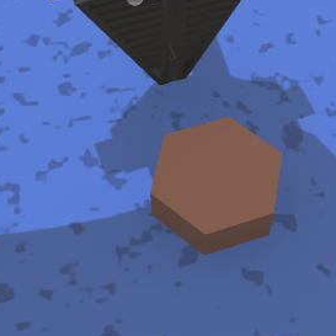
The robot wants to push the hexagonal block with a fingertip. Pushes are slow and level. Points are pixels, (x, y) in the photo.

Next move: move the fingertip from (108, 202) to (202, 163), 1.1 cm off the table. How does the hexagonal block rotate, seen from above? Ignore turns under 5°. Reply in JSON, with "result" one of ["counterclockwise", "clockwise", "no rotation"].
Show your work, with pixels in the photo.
In the photo, it goes mostly right.
The center of mass is at (216, 184).
The push's line passes above the center of mass.
Pushing right, above the center of mass, turns it clockwise.
Answer: {"result": "clockwise"}
